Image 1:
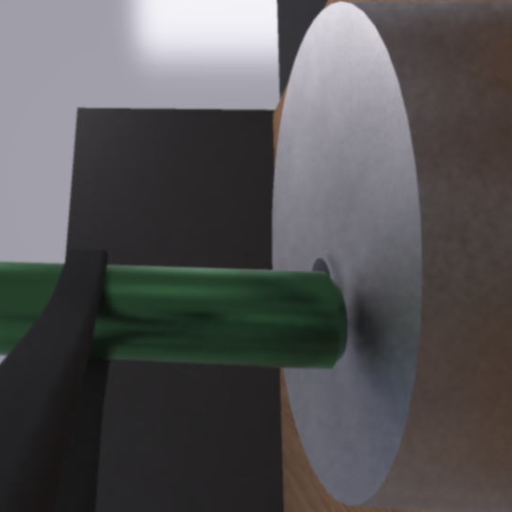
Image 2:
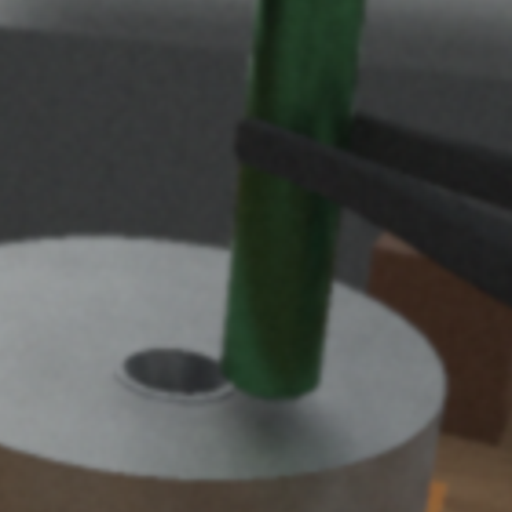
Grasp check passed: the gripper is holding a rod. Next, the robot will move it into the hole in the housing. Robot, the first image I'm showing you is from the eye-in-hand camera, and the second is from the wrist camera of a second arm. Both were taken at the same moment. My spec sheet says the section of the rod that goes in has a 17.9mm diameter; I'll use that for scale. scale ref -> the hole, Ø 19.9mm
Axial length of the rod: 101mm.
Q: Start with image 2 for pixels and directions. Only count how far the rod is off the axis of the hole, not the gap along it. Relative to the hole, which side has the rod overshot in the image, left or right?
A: Right

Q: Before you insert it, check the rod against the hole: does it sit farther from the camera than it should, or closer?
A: Closer

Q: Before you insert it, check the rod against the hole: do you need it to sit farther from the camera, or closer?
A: Farther
